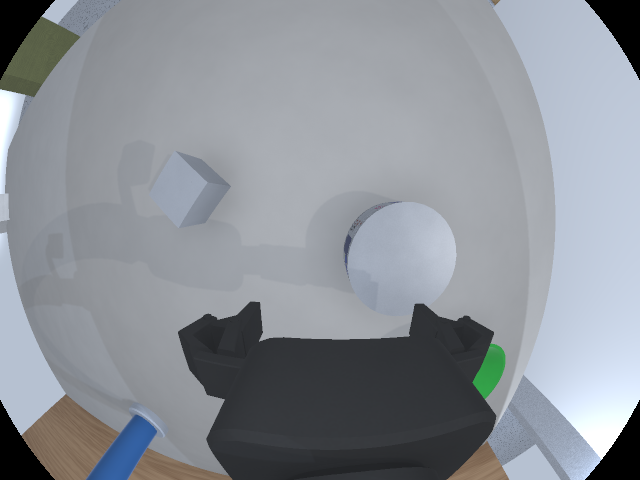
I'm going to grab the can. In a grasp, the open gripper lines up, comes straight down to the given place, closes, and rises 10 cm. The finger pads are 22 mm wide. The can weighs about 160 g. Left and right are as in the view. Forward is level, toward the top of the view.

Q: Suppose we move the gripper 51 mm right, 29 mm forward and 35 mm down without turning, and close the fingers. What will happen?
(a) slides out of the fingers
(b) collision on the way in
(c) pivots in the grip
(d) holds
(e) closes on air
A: d
